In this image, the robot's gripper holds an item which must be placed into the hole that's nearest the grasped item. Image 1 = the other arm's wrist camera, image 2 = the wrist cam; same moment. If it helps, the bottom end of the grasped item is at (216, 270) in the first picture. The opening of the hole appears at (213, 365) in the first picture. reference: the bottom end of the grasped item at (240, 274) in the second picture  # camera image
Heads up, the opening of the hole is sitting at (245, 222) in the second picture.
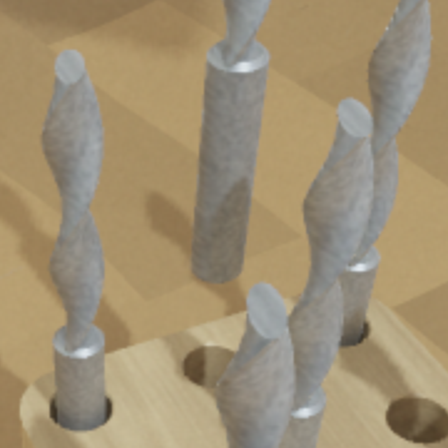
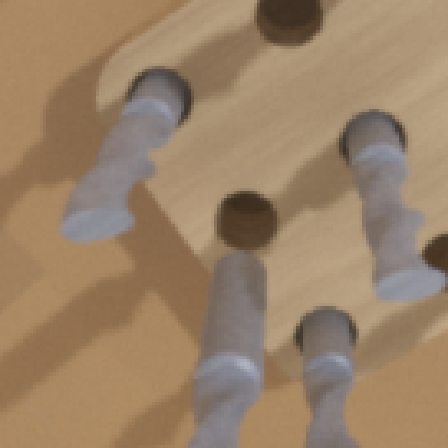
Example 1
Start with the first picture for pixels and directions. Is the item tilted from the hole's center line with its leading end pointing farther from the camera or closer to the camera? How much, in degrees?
0.2° farther

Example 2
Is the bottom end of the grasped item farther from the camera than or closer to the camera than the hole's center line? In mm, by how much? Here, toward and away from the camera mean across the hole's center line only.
0 mm
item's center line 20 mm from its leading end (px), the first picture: (225, 181)
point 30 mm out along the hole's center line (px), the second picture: (239, 277)
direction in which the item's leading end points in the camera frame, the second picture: [0.00, -0.39, 0.92]
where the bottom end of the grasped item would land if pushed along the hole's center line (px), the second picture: (245, 229)
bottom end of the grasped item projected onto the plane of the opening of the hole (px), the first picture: (206, 364)

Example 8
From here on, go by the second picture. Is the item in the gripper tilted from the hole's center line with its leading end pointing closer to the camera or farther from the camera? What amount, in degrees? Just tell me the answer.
0.1° farther
